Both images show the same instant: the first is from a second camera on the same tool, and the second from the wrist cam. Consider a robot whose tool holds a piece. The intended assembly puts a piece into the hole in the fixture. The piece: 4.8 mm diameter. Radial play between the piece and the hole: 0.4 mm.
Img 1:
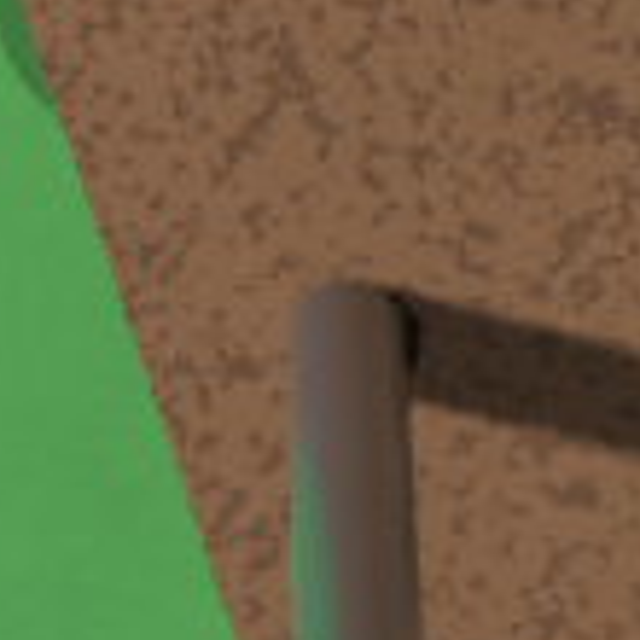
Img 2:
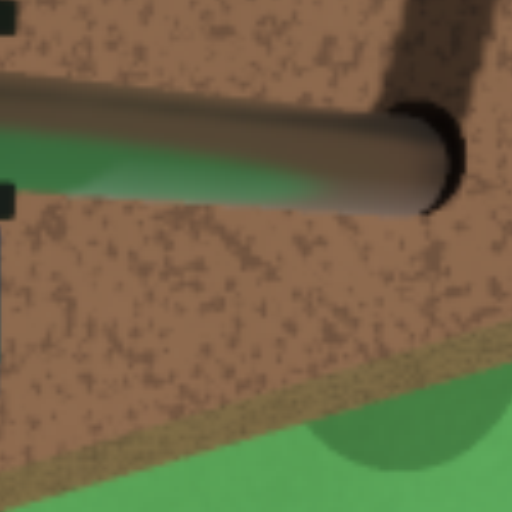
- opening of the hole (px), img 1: [355, 342]
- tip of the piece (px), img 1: [345, 331]
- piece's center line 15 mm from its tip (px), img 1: [354, 528]
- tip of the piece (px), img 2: [402, 166]
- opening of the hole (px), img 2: [415, 157]
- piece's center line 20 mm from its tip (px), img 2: [176, 146]
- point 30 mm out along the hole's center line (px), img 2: [60, 124]
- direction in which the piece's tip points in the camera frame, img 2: [0.47, 0.06, 0.88]
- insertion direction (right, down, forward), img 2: [0.47, 0.06, 0.88]
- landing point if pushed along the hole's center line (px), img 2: [403, 166]
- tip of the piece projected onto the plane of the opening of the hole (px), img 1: [345, 330]

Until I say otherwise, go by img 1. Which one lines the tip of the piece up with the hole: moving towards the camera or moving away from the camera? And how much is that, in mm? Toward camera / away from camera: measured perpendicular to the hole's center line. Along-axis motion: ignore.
0.6 mm away

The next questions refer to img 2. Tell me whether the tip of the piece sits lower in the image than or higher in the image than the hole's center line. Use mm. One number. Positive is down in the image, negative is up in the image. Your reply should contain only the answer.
0.5
